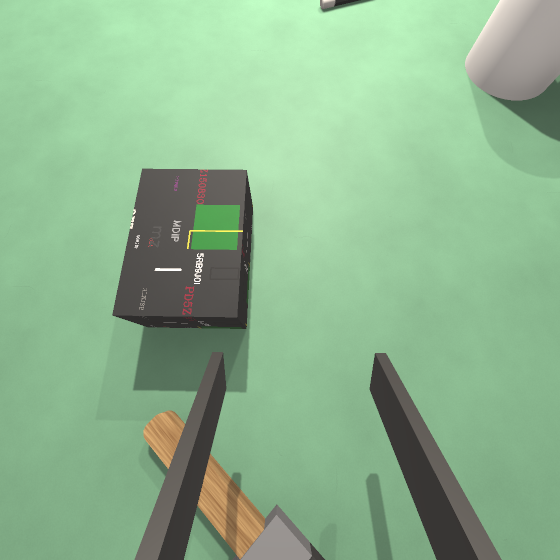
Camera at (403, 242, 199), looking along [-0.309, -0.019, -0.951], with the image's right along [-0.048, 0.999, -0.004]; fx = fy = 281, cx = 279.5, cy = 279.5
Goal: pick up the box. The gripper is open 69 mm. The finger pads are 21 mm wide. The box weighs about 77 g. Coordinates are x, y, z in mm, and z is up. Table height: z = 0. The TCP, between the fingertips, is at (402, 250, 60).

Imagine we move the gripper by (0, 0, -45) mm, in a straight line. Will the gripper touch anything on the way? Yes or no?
No

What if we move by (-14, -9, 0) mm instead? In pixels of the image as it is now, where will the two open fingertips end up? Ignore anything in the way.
(209, 339) and (350, 339)

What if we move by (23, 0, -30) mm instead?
(230, 414) and (357, 415)
